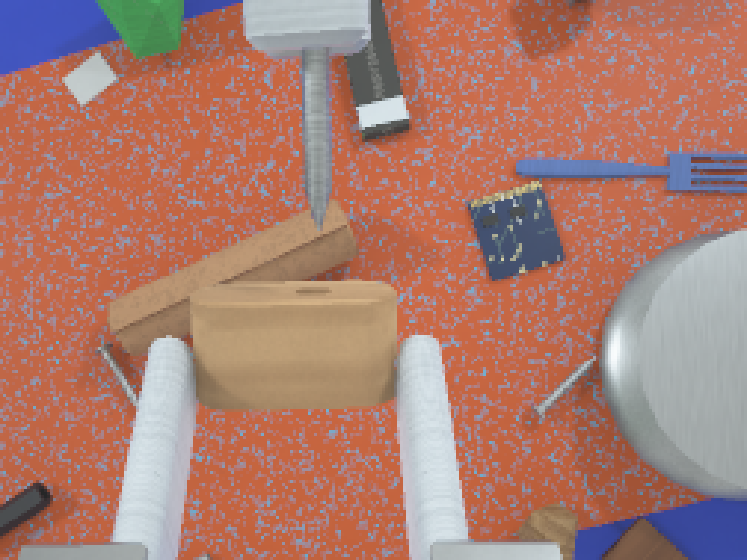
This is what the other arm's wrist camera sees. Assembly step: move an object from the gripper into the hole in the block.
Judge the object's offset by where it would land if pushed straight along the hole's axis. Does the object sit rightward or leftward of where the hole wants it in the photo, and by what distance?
Rightward, 1 mm

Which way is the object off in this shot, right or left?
It's off to the right.
